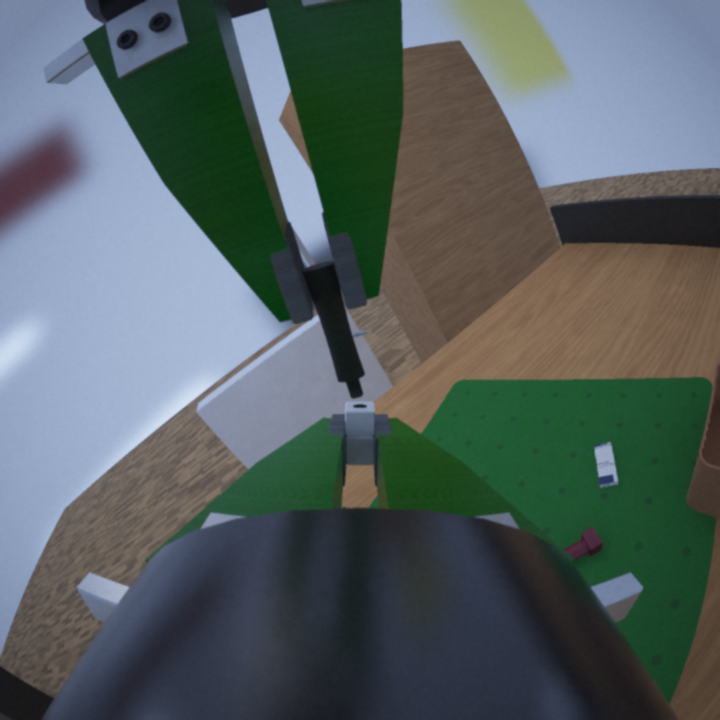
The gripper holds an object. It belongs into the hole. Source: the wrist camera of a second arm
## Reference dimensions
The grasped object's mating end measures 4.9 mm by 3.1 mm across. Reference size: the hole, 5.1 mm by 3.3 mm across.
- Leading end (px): [356, 395]
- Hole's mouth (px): [360, 406]
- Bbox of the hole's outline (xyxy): [353, 404, 367, 408]
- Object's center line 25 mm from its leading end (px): [339, 338]
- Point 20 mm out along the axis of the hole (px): [360, 353]
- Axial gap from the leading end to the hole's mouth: 4.4 mm
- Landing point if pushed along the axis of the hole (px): [356, 406]
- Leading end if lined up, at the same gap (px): [360, 395]
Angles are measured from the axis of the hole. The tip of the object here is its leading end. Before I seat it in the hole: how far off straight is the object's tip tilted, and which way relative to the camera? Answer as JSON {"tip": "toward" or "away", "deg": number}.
{"tip": "away", "deg": 20}
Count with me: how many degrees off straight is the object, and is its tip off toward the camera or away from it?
20 degrees, away from the camera.
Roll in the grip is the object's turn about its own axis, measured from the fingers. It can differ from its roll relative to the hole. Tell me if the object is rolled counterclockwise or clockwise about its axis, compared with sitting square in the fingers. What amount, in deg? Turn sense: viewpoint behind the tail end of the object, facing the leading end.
Hard to tell from this view: probably between 10° clockwise and 24° counterclockwise. I'd look again from closer, or from another side.
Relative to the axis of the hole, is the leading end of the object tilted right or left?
Right
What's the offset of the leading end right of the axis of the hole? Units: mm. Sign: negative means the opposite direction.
-1.1
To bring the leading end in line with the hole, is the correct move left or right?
Right
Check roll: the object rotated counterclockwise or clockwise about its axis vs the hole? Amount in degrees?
Can't tell exactly from this view: somewhere between 20° clockwise and 15° counterclockwise. I'd look again from closer, or from another side.
